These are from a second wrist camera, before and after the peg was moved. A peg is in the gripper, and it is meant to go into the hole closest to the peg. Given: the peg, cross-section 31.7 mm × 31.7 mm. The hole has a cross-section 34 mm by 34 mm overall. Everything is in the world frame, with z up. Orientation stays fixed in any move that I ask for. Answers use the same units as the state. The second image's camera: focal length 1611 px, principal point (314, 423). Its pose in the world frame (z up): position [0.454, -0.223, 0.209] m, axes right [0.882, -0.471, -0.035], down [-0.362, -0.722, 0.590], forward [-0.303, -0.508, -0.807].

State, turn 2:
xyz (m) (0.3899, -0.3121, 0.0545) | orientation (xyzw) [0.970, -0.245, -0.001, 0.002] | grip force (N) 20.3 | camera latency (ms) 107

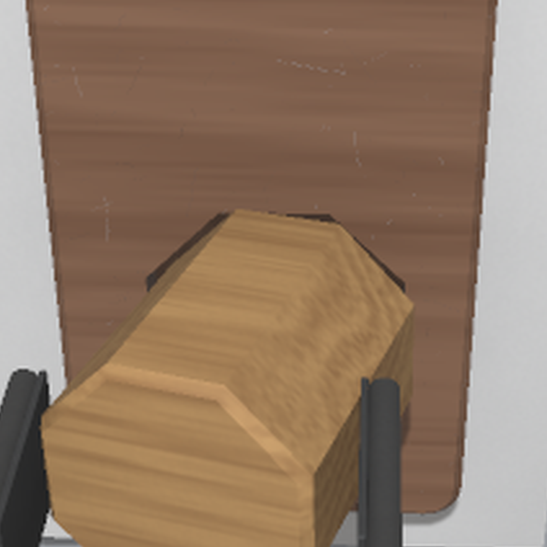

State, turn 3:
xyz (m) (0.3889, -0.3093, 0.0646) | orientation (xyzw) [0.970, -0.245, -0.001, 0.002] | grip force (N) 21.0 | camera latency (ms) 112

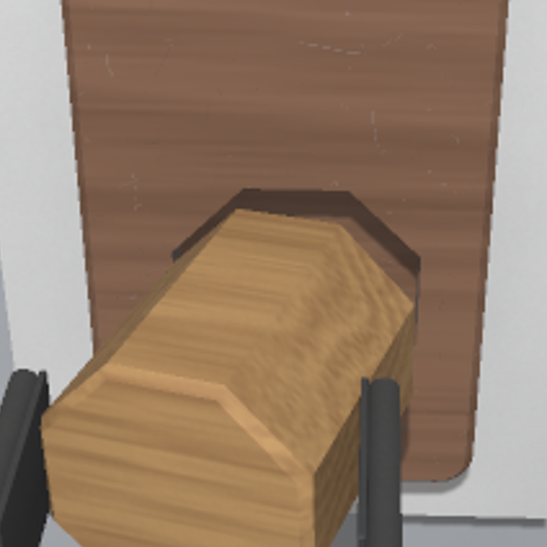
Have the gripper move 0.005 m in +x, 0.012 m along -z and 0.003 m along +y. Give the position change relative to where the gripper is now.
(0.0050, 0.0030, -0.0120)
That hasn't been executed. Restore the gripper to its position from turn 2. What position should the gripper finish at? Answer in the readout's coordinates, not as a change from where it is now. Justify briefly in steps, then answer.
Now at (0.3889, -0.3093, 0.0646)
Move by (0.0010, -0.0028, -0.0101)
x: 0.3889 + 0.0010 = 0.3899
y: -0.3093 - 0.0028 = -0.3121
z: 0.0646 - 0.0101 = 0.0545
Final answer: (0.3899, -0.3121, 0.0545)
